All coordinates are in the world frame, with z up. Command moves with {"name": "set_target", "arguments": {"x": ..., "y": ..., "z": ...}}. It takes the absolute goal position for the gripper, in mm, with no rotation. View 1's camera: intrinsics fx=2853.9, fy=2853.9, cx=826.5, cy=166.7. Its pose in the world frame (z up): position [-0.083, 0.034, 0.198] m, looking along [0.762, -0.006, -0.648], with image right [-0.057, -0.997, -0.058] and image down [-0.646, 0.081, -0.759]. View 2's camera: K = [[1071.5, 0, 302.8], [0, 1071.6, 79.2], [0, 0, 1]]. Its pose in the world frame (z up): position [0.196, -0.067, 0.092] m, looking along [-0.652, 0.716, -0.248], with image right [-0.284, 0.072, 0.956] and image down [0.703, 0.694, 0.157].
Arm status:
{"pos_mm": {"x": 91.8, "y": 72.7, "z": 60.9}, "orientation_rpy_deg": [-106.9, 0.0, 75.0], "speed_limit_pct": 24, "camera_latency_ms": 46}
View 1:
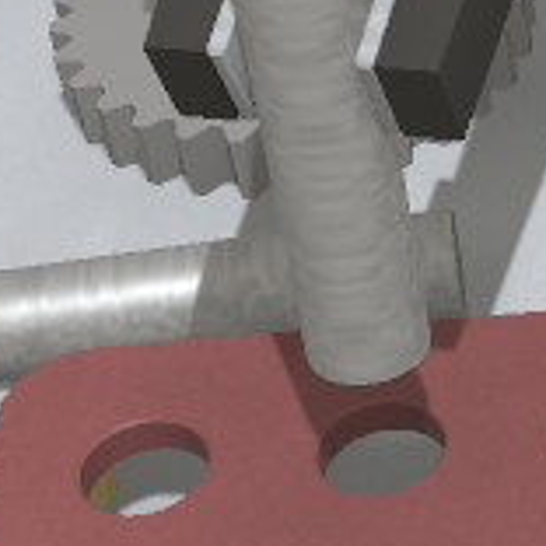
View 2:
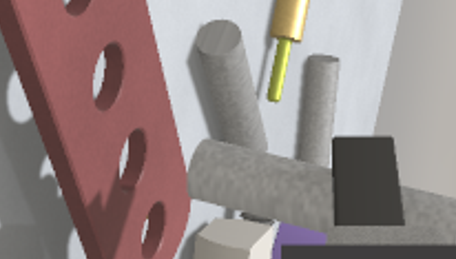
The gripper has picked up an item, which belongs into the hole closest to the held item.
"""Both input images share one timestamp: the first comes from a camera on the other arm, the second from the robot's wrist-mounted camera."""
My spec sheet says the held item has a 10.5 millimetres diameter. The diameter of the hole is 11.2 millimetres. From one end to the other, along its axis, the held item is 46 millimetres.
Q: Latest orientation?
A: [-106.9, 0.0, 75.0]
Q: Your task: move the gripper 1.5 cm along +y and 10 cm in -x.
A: {"name": "set_target", "arguments": {"x": -8.2, "y": 87.7, "z": 60.9}}
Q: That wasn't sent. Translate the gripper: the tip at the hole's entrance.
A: {"name": "set_target", "arguments": {"x": 92.0, "y": 73.7, "z": 48.5}}
